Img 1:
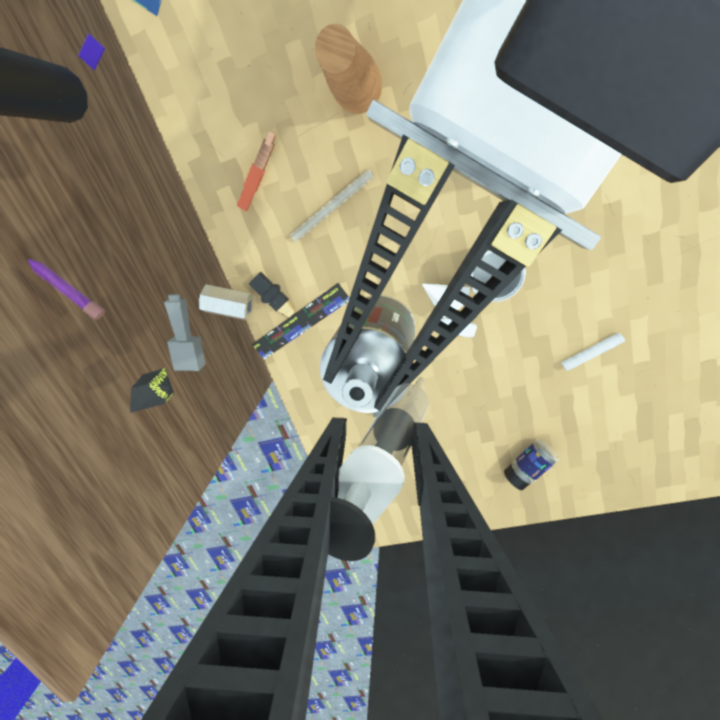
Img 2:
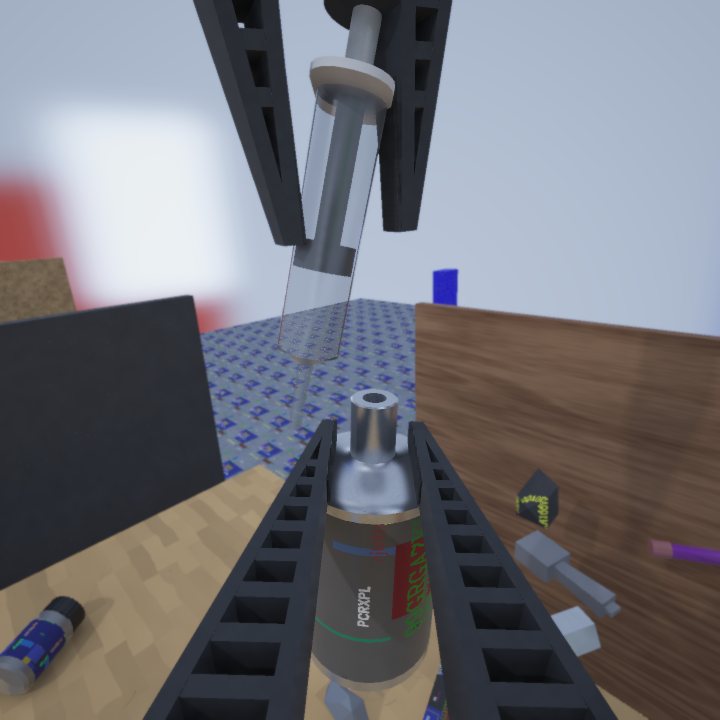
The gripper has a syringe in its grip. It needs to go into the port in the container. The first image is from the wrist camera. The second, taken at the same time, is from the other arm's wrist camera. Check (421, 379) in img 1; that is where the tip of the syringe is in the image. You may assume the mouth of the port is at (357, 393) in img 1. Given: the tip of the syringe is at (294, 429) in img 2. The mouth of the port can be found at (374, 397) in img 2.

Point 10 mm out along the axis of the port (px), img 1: (353, 404)
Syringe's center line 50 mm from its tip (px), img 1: (386, 443)
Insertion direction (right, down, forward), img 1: [0.15, -0.39, 0.91]
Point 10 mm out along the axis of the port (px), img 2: (375, 365)
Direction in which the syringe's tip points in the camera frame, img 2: [-0.20, 0.95, 0.24]
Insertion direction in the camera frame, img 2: [-0.02, 0.95, 0.32]
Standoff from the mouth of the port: 1 mm
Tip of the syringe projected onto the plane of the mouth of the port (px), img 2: (294, 431)
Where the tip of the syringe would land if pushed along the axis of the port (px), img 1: (421, 379)

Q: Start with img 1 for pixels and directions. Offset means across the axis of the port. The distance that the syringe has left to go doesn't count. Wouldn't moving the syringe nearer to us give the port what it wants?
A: No

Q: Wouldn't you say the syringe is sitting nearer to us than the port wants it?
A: Yes

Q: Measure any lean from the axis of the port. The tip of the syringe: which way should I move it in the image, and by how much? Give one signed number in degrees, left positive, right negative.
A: 11°

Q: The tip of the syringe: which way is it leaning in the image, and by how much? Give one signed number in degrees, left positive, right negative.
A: -11°

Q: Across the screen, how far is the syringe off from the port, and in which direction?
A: 26 mm to the right

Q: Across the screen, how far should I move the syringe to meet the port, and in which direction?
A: 26 mm to the left
